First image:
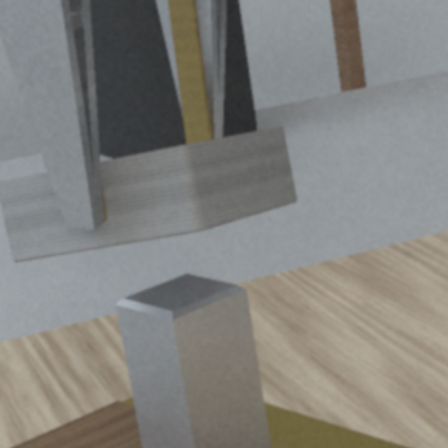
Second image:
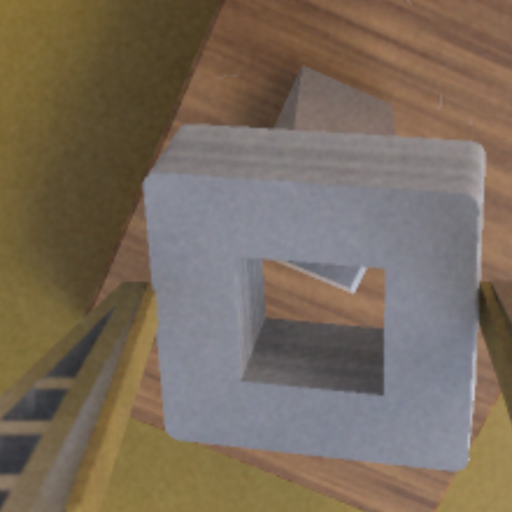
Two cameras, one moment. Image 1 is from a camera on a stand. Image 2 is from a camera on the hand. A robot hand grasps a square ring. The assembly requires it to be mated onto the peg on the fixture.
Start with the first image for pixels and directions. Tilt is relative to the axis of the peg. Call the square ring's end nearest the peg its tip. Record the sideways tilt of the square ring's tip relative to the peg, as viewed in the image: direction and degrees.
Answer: Right, 1.9°

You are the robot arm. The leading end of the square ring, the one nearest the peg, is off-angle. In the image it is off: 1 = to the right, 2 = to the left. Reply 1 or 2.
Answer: 1

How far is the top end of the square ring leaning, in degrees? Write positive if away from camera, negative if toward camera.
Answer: +12.1°

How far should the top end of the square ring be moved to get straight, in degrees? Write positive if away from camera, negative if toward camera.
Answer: -12.1°

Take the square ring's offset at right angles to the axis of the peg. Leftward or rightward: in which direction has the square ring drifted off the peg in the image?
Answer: Leftward

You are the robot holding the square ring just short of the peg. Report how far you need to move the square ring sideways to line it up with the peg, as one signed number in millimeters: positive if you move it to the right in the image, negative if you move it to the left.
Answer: +1.4 mm

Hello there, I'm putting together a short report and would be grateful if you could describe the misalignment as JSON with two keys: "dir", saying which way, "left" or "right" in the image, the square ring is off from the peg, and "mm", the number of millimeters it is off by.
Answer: {"dir": "left", "mm": 1.4}
